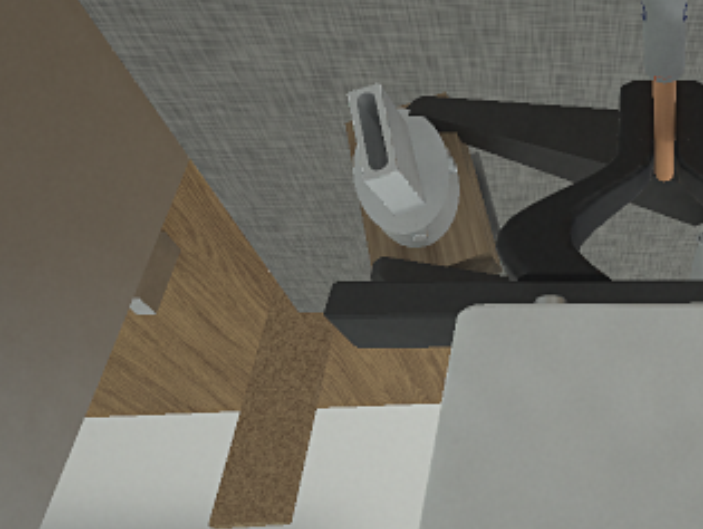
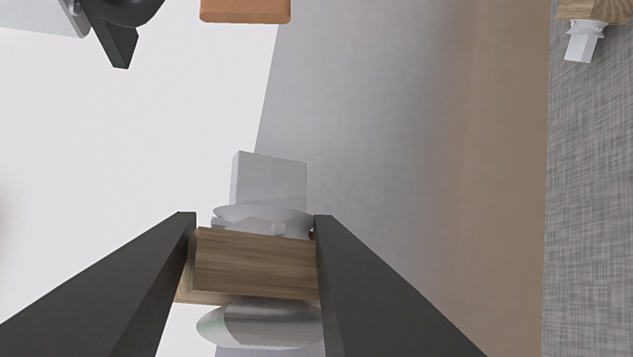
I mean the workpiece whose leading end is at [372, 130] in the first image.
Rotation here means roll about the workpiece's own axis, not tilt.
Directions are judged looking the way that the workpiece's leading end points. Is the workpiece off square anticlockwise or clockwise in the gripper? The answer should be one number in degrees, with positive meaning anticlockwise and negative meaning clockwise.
-21

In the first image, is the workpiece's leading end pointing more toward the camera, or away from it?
Toward
